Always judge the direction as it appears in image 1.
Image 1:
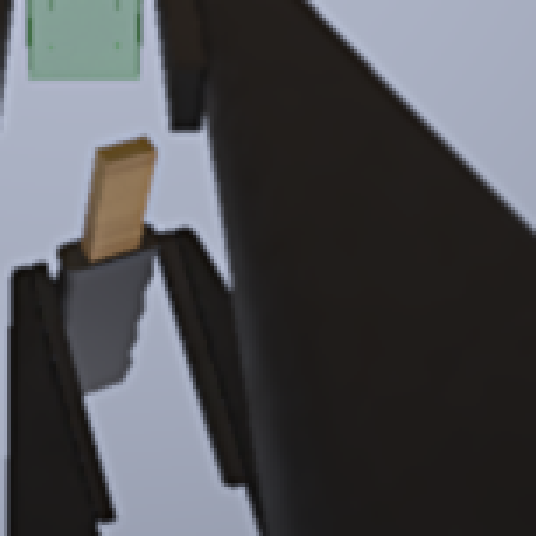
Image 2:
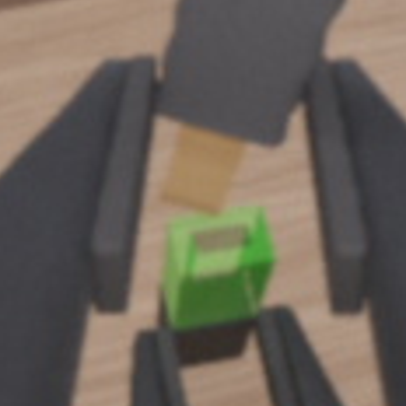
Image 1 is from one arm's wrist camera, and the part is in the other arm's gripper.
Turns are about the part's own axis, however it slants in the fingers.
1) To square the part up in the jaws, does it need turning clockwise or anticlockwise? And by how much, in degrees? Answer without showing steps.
Clockwise, 12°
